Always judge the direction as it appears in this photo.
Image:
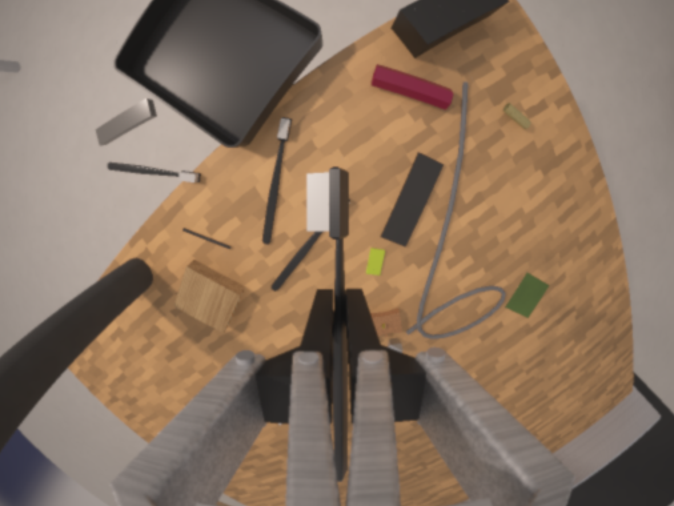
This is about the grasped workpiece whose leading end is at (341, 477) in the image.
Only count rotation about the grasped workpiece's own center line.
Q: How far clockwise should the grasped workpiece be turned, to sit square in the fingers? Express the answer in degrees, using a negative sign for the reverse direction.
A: -19
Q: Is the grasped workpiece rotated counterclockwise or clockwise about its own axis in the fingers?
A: Clockwise
